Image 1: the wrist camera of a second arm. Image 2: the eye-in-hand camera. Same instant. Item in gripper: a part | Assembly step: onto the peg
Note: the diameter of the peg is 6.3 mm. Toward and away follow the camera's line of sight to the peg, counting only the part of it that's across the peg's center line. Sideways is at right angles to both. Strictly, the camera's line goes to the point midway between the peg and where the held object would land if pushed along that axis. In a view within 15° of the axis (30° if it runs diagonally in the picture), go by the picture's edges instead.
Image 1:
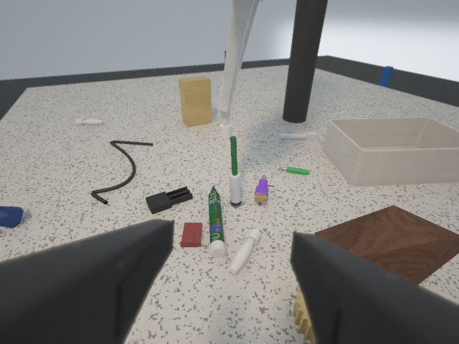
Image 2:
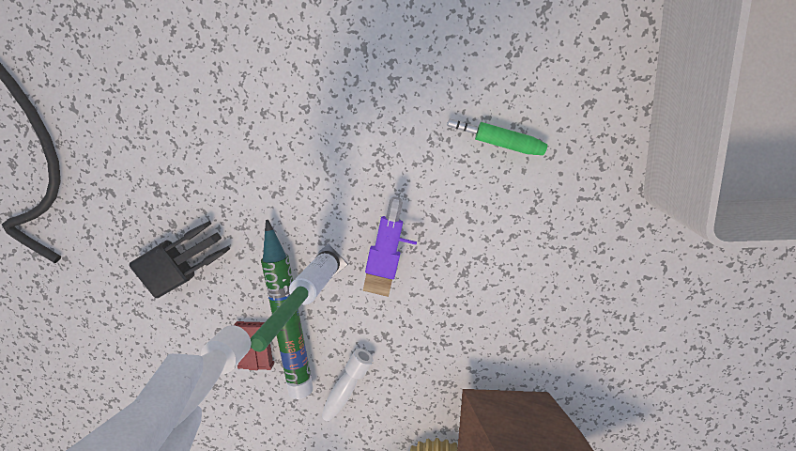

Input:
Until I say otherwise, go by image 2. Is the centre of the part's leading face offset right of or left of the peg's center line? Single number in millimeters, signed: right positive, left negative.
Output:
-6.4
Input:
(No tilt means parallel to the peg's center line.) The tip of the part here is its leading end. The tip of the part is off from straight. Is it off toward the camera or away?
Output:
away
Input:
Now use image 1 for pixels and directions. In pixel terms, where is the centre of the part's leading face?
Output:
[226, 135]
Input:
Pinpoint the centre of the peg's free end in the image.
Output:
[233, 136]
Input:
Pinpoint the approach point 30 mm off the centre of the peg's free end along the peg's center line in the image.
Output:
[232, 107]
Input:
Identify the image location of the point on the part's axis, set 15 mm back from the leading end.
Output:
[225, 121]
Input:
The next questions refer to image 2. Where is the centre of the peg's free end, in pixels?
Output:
[256, 344]
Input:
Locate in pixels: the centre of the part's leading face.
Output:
[234, 340]
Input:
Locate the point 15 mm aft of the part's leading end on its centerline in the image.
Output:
[212, 364]
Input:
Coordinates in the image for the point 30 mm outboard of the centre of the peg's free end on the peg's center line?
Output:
[208, 400]
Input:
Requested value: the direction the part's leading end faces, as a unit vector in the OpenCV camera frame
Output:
[0.12, -0.25, 0.96]
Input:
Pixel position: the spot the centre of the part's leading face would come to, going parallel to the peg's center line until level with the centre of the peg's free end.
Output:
[236, 339]
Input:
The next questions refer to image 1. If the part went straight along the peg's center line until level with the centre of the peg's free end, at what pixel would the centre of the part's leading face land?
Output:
[226, 136]
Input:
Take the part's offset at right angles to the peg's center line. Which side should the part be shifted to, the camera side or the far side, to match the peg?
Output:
The camera side, 1.5 mm.
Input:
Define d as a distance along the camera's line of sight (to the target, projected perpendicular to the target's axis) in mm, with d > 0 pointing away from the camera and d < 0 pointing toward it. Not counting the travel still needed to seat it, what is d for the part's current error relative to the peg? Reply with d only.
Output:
1.5
